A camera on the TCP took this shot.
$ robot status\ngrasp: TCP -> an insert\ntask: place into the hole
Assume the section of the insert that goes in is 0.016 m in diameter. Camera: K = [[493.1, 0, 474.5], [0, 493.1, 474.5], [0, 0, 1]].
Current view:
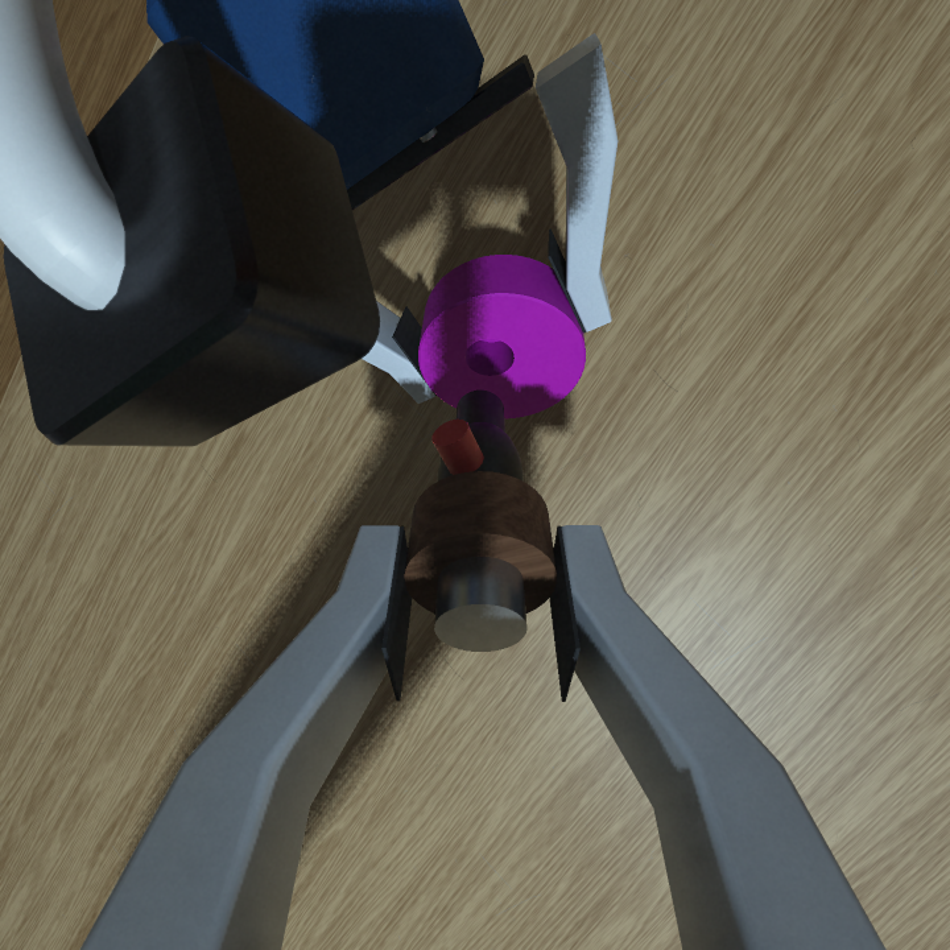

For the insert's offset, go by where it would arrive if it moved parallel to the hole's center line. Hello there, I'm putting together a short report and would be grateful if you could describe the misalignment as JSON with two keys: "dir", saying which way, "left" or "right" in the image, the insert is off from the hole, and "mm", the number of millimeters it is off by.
{"dir": "left", "mm": 2.6}

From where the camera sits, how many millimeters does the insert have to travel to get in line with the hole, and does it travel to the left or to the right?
2.6 mm, to the right

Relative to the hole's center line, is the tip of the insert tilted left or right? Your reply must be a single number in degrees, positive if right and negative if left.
-2

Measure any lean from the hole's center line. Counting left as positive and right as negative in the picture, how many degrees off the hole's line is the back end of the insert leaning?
-2°

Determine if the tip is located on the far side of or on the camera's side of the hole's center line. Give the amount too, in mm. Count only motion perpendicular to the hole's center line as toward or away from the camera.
1.7 mm to the camera's side
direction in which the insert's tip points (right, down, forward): [0.01, -0.68, 0.73]
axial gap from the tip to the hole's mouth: 26.6 mm
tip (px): x=480, y=408
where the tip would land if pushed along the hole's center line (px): x=482, y=354
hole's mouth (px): x=489, y=358
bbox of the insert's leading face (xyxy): [457, 389, 502, 426]
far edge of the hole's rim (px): x=488, y=375

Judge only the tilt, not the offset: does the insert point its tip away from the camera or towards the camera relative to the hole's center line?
away

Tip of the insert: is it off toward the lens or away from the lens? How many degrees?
Away from the lens, 13°
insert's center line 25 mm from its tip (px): x=480, y=457
